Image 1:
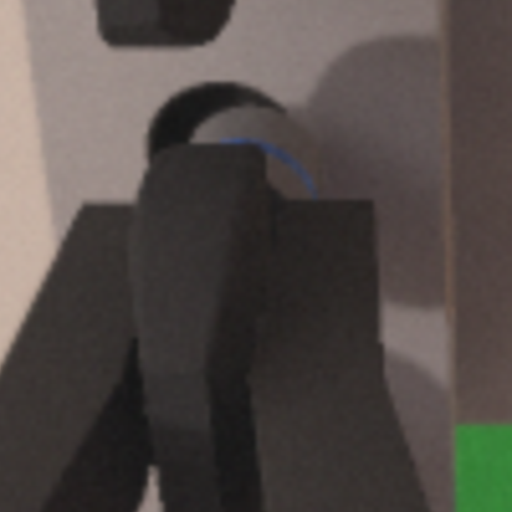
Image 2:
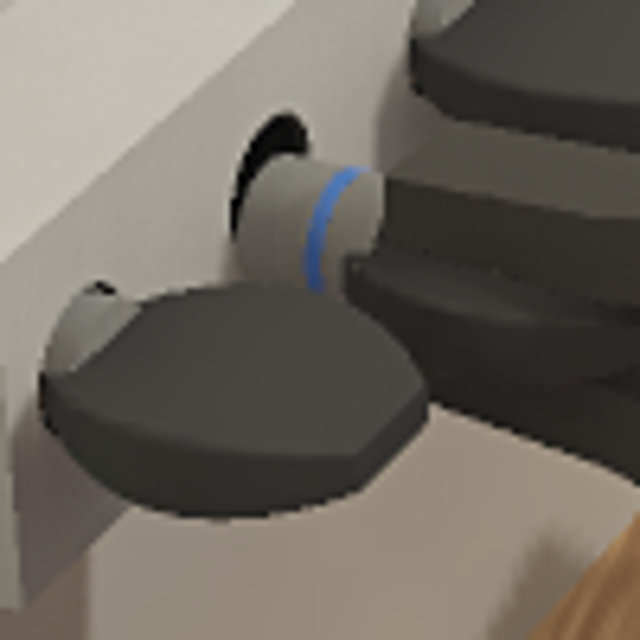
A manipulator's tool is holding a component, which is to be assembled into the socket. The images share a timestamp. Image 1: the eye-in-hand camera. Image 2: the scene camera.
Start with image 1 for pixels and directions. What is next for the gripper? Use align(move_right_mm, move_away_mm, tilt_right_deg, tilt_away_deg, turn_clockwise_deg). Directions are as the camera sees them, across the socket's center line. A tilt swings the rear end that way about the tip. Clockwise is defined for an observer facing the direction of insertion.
align(-3.1, -0.3, 0, 1, 0)
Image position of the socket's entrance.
[224, 154]
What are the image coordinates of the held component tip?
[255, 167]
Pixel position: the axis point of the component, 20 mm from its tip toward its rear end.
[227, 272]
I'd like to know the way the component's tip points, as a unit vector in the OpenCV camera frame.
[-0.04, -0.46, 0.89]
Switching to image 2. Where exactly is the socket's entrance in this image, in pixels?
[270, 186]
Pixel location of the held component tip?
[268, 217]
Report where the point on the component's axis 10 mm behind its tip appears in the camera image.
[356, 237]
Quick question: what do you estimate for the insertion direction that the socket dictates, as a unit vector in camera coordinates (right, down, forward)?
[-0.93, -0.16, 0.33]
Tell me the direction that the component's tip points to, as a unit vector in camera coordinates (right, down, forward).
[-0.94, -0.15, 0.30]
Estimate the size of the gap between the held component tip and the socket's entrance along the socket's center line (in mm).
0
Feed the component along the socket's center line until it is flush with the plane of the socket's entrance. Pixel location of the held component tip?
[265, 217]
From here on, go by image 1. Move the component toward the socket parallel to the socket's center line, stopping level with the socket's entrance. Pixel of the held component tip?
[255, 166]
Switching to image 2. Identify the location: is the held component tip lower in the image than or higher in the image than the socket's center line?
lower
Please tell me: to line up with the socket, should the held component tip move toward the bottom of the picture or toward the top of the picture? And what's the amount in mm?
3 mm up
